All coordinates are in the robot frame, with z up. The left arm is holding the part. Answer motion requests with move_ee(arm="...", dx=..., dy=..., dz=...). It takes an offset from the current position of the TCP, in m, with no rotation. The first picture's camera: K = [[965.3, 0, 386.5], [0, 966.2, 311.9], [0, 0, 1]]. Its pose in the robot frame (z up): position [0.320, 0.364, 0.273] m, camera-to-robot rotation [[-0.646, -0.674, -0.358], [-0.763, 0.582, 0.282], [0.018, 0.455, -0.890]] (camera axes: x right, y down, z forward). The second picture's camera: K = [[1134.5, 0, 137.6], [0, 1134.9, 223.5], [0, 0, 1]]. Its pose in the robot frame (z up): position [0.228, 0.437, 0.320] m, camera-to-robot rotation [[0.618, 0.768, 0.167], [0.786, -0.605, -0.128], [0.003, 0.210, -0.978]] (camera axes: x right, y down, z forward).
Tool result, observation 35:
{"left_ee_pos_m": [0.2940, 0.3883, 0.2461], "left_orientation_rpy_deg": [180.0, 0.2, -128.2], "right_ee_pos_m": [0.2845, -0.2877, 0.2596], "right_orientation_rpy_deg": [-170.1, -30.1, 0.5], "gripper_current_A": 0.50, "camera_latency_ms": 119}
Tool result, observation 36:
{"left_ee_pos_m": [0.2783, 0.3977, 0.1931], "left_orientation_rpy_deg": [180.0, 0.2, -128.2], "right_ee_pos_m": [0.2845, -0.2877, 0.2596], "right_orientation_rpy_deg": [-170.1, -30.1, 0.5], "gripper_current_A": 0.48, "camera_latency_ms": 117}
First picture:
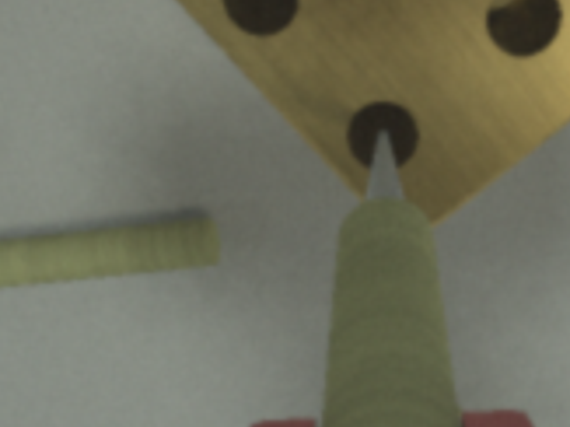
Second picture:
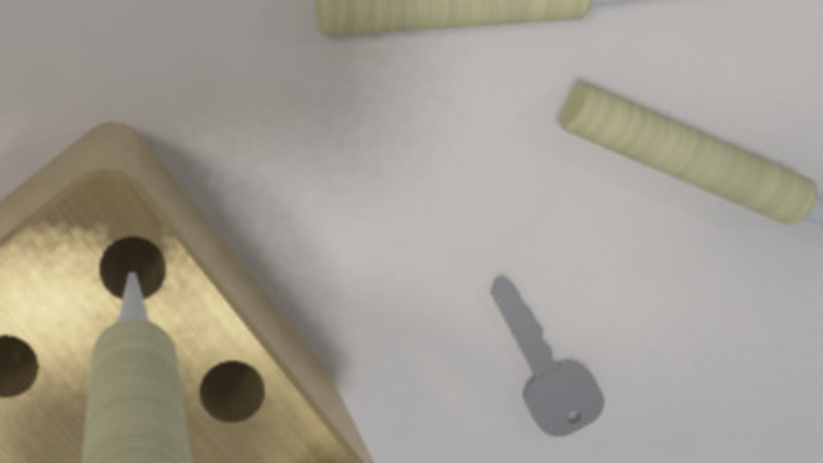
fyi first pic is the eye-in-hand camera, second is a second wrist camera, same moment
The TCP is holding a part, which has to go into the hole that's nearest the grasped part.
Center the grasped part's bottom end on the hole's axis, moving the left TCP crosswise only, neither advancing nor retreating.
move_ee(arm="left", dx=-0.0007, dy=0.0006, dz=0.0000)
